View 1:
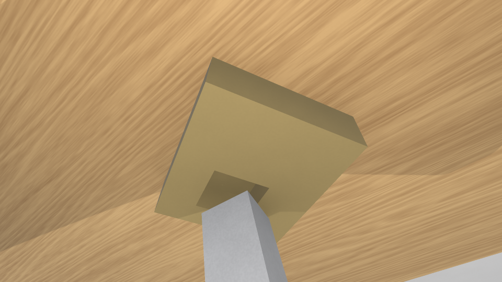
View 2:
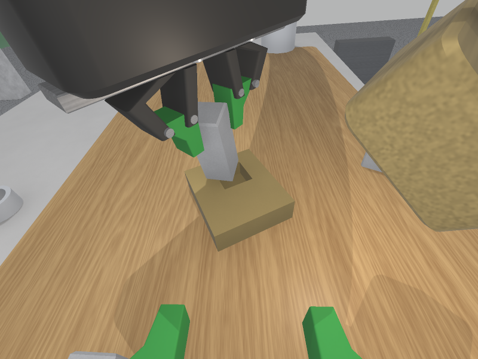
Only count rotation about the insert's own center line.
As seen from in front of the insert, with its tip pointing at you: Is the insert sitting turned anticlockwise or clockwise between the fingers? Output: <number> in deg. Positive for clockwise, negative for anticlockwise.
27
